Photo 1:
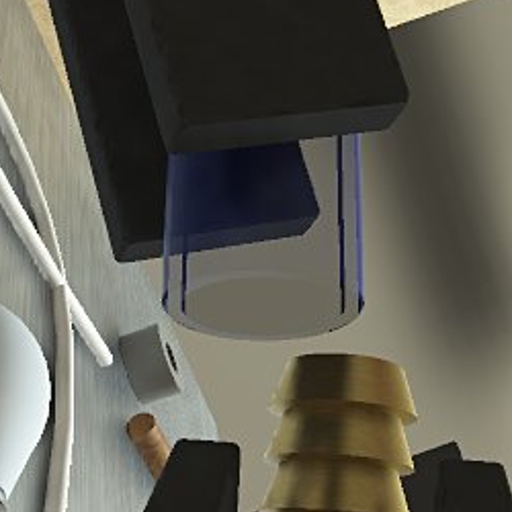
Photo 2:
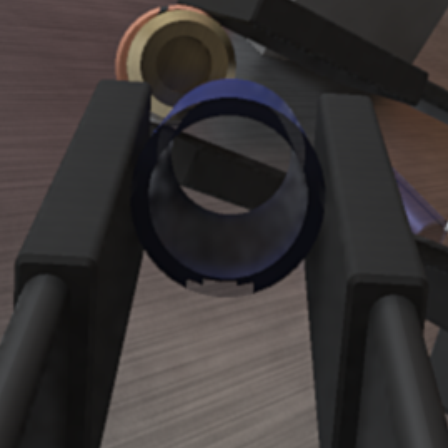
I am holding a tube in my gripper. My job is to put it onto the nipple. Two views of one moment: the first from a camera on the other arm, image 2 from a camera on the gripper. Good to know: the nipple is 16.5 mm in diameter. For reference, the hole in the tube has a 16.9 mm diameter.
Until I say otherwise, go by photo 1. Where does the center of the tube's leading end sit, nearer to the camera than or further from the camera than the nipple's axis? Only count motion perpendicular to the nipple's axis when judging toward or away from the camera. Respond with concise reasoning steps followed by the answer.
Leading end at (263, 308), nipple at (346, 367)
Gap along the axis ≈ 3.0 mm
Pushed straight on, it lands at (260, 337)
Its miss has a component of 23.0 px nearer to the camera
Scale that way ≈ 2.18 px/mm
Offset = 23.0 / 2.18 = 10.6 mm
Answer: nearer
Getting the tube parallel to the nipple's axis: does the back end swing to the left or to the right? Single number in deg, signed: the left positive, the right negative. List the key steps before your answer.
Leading end at (263, 308)
10 mm back along its center line: (264, 220)
If it were straight, that would be at (272, 217)
The difference has a component of 8.2 px to the left
At about 9.45 px/mm, that's 8.2 / 9.45 = 0.9 mm
Its back end leans asin(0.9 / 10) = 5° that way, so its leading end points to the right
Answer: -5
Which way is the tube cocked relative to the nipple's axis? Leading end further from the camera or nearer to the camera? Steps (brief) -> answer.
Leading end at (263, 308)
10 mm back along its center line: (264, 220)
If it were straight, that would be at (272, 217)
The difference has a component of 3.0 px further from the camera
At about 3.2 px/mm, that's 3.0 / 3.2 = 0.9 mm
Its back end leans asin(0.9 / 10) = 5° that way, so its leading end points nearer to the camera
Answer: nearer
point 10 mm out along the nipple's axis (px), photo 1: (352, 281)
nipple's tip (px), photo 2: (184, 64)
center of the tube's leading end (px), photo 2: (231, 153)
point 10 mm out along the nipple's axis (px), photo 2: (188, 63)
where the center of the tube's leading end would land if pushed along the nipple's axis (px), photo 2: (228, 151)
